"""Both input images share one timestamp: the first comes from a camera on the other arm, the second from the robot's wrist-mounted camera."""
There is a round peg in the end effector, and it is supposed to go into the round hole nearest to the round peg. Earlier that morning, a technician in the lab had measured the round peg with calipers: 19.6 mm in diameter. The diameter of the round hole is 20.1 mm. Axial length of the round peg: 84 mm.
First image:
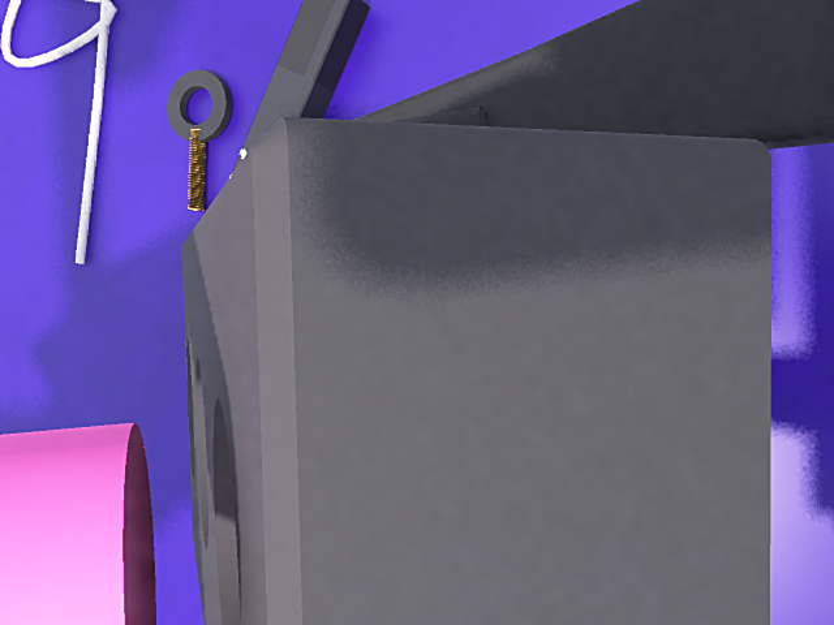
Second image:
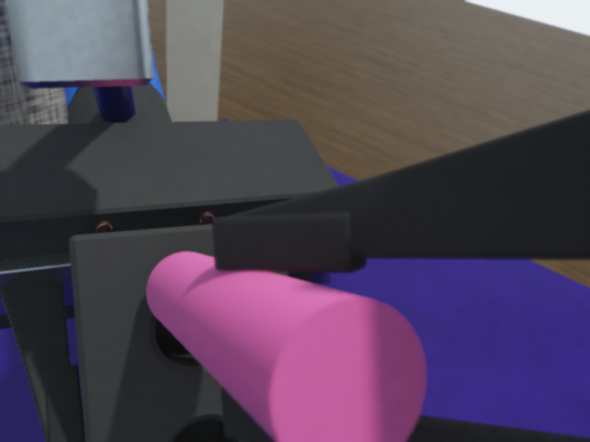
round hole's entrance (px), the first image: (224, 544)
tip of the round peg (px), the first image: (142, 576)
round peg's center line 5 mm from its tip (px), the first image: (56, 588)
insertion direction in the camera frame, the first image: [0.95, -0.04, 0.32]
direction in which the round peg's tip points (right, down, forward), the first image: [0.96, -0.06, 0.27]
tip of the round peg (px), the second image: (185, 290)
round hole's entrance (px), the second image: (194, 329)
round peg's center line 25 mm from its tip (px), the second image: (211, 305)
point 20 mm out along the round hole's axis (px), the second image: (212, 341)
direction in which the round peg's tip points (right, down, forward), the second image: [-0.41, -0.01, 0.91]
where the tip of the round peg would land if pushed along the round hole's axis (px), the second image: (181, 288)
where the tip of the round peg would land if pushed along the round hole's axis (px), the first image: (237, 563)

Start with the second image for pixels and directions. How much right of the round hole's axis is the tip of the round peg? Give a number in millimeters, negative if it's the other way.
-4

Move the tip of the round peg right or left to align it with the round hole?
right

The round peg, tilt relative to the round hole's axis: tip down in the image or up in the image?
up

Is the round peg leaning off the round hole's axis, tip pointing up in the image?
yes

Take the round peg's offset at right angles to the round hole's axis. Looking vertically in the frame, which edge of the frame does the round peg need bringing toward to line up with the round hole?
The bottom edge

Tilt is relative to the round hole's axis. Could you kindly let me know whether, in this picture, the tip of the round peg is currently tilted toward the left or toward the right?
The tip is tilted toward the left.

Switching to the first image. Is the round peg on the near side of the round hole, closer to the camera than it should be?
Yes

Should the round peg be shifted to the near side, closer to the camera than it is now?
No
